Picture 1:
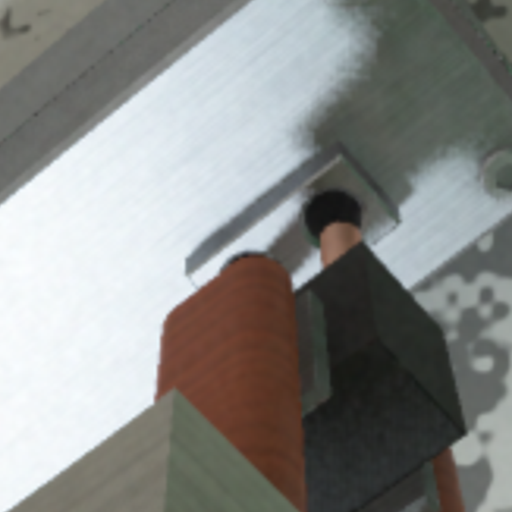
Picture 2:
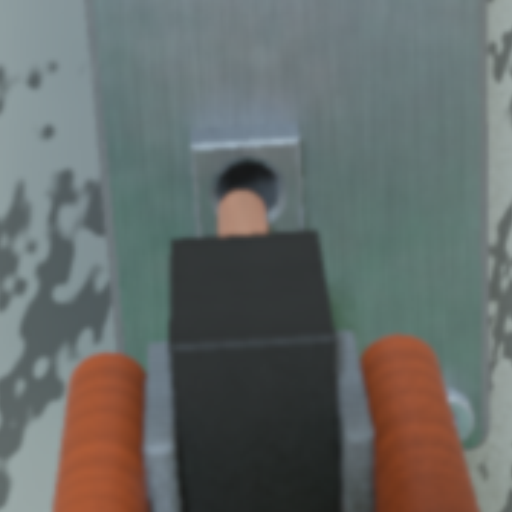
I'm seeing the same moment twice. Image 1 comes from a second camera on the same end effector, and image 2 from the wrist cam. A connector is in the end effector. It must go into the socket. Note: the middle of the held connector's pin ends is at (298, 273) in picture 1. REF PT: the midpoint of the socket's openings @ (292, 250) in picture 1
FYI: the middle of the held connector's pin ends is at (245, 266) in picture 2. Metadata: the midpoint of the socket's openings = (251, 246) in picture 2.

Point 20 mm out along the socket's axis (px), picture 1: (297, 332)
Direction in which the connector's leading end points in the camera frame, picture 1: [-0.01, -0.35, 0.94]
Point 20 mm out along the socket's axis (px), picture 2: (258, 335)
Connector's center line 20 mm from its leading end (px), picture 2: (251, 361)
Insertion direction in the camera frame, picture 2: [-0.01, -0.35, 0.94]
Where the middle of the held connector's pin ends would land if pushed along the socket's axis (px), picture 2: (243, 247)
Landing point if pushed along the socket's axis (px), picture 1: (297, 255)
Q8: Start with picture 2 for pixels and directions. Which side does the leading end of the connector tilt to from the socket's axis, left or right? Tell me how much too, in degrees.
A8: 0 deg
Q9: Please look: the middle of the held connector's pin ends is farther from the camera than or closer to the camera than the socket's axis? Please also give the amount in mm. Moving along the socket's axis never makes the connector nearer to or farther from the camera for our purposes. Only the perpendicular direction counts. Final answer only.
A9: 0 mm
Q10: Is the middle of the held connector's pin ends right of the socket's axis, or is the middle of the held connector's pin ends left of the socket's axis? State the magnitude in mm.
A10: 1 mm left
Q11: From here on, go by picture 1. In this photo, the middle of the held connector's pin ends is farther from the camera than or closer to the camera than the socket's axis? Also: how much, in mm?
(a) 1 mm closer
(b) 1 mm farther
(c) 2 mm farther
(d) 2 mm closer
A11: b
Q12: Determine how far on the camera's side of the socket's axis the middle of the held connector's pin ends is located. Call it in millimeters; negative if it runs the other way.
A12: -1
